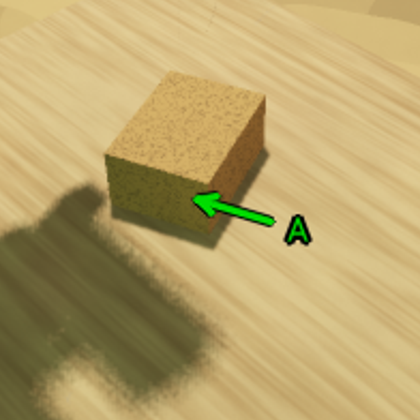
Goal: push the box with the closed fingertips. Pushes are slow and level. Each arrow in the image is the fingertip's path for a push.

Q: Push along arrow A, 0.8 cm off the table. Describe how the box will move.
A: It slides, and turns clockwise by about 25° (seen from above).

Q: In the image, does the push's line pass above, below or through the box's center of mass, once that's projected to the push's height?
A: Below it

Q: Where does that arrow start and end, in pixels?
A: From (270, 221) to (197, 199)
